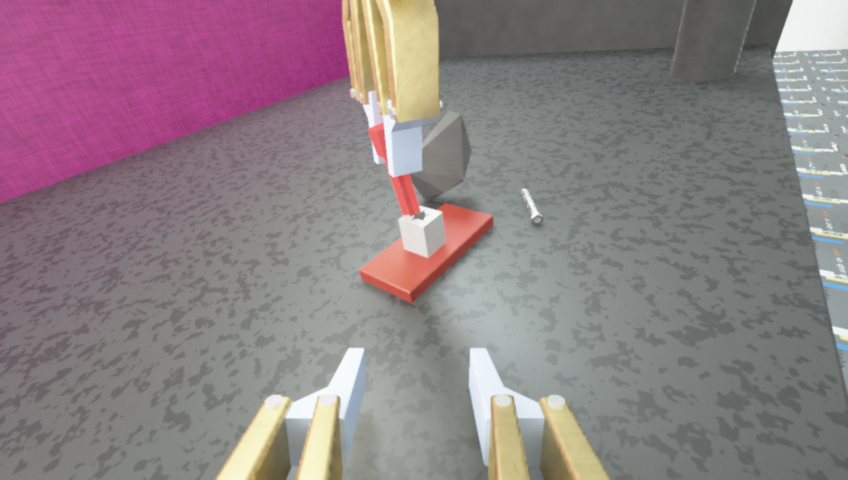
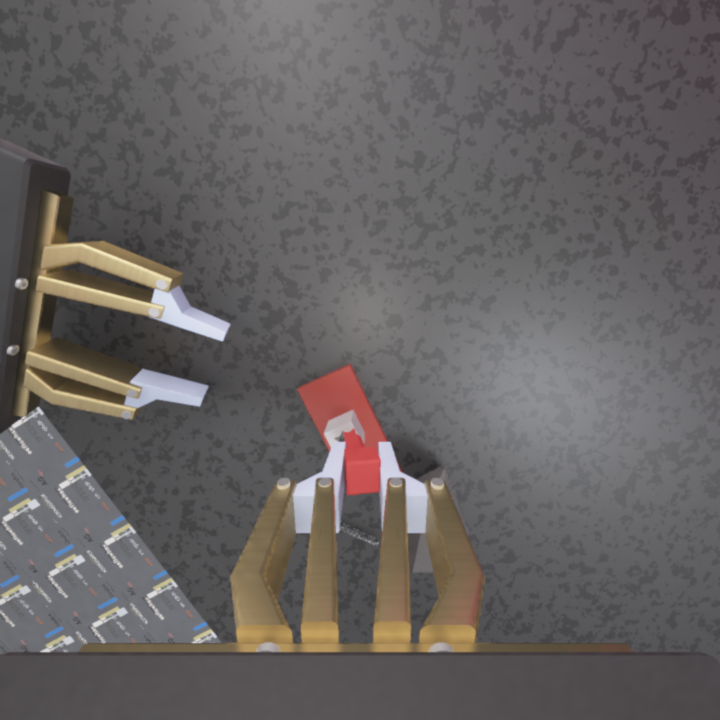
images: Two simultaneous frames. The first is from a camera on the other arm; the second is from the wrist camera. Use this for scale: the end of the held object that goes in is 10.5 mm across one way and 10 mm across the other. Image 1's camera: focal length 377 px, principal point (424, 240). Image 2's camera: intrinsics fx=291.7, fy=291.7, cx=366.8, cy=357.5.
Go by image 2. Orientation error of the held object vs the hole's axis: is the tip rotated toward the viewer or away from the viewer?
away
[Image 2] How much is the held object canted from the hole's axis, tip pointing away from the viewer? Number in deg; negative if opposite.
6
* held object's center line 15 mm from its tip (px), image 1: (404, 187)
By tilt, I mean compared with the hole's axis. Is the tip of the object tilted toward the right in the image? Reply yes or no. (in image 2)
no
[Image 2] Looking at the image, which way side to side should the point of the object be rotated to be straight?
Right
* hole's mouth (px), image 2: (344, 440)
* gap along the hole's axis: 1.1 mm
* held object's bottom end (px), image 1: (412, 212)
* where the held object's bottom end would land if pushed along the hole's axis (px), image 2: (351, 435)
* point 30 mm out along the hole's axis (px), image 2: (338, 467)
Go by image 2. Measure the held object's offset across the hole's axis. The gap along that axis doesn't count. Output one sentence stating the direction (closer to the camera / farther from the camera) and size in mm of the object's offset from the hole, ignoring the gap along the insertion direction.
The object is 3.1 mm closer to the camera.
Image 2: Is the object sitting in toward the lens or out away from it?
in
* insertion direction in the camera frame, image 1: [0.14, 0.82, 0.56]
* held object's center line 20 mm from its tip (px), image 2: (355, 450)
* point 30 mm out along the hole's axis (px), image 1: (411, 164)
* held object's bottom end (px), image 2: (351, 436)
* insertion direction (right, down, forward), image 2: [0.00, -0.15, 0.99]
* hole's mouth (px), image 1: (420, 215)
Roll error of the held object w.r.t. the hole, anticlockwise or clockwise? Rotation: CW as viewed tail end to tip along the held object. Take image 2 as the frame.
clockwise
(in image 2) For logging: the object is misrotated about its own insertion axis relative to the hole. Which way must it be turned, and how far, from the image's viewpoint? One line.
counterclockwise 25 degrees
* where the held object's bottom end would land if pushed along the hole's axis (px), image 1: (413, 214)
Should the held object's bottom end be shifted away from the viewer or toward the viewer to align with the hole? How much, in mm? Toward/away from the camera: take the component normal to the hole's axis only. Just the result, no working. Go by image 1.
toward, 3.0 mm
